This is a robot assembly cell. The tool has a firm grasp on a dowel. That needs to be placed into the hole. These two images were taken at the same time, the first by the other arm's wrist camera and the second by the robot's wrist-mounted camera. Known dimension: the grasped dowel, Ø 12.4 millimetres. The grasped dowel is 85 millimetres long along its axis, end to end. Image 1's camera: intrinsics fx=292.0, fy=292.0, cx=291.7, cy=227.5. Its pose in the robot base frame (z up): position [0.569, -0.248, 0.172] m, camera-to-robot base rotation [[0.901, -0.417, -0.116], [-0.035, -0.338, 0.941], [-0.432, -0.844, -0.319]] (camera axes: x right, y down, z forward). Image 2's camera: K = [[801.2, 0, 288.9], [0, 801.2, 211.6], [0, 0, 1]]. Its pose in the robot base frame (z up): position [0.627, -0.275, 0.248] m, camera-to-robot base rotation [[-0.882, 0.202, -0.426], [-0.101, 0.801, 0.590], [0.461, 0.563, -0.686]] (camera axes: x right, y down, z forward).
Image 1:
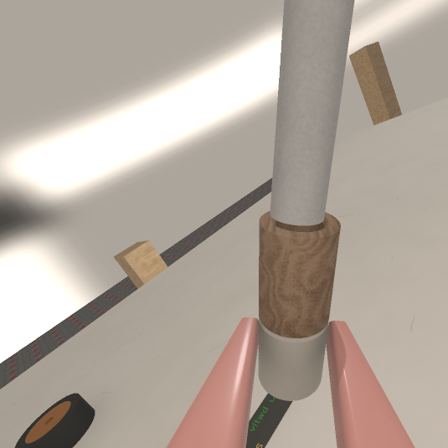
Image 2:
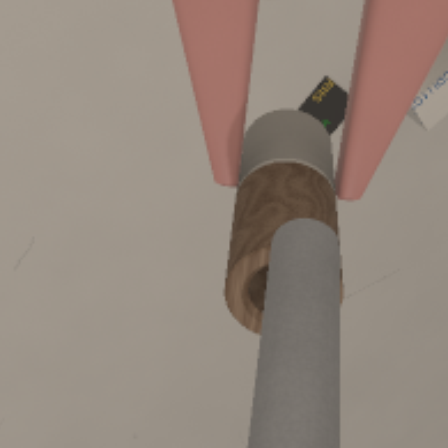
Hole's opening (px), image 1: [299, 220]
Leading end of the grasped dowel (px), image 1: [297, 215]
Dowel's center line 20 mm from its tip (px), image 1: [306, 123]
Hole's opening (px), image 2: [283, 295]
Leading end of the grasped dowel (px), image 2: [305, 246]
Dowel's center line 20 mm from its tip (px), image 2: [301, 320]
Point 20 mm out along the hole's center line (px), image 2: [282, 364]
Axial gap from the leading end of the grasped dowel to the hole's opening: 0.8 cm
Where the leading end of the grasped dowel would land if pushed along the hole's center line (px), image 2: [304, 220]
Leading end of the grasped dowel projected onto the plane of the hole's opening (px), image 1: [295, 248]
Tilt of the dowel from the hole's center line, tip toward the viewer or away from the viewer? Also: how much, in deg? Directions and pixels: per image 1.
1.8 deg toward
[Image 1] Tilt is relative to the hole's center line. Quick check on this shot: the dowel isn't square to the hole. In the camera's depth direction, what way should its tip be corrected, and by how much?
Away from the camera, 1.8°
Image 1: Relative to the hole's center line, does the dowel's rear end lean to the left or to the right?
Right
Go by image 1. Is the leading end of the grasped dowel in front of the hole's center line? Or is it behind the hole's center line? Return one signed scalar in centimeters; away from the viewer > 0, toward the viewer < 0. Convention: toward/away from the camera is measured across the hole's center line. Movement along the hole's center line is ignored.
-1.9
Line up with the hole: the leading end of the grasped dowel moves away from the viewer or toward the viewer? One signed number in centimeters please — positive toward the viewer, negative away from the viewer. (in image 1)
-1.9
